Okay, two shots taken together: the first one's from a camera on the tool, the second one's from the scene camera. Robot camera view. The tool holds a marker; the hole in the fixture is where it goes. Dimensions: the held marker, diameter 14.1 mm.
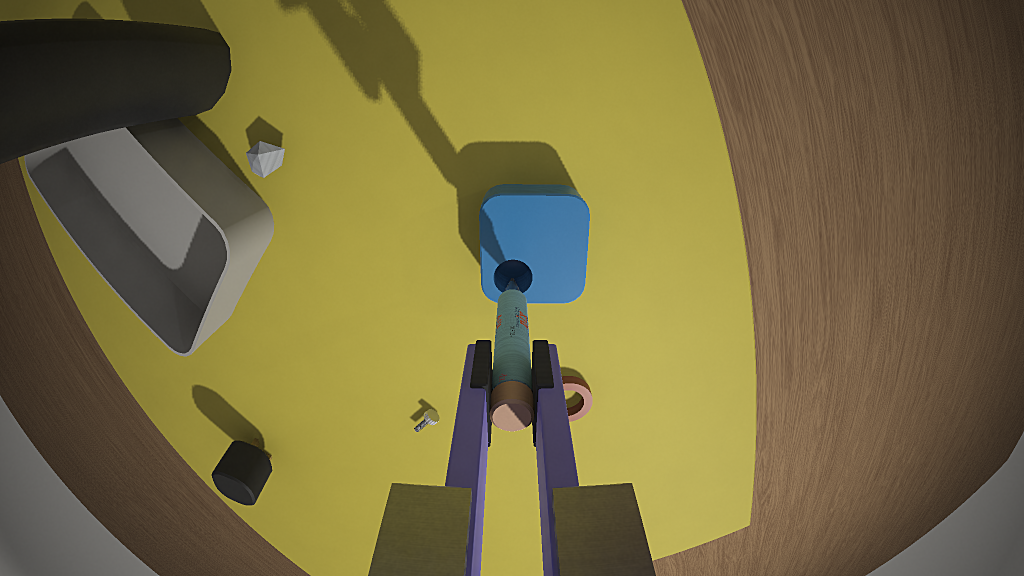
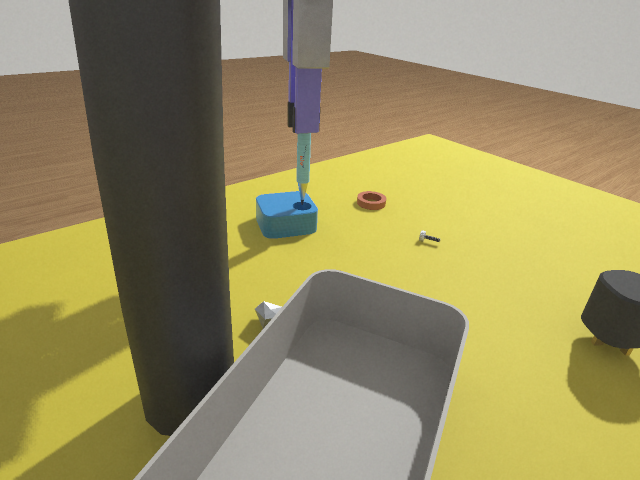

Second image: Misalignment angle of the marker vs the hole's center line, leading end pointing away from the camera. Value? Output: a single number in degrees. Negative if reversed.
0
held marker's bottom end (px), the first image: [512, 279]
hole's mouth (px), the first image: [513, 277]
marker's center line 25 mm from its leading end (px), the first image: [512, 299]
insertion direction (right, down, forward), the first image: [0.00, -0.42, 0.91]
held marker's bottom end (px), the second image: [302, 204]
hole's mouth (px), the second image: [302, 205]
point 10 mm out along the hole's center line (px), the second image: [302, 197]
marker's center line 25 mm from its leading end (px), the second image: [302, 184]
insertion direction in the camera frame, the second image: [-0.05, 0.86, 0.51]
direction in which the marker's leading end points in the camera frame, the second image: [-0.05, 0.86, 0.51]
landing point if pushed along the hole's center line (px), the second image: [302, 206]
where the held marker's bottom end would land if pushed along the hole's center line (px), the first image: [512, 277]
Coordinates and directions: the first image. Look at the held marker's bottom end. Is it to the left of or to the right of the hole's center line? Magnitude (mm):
0.4 mm left
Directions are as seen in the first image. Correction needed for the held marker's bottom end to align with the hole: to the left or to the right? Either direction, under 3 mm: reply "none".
none
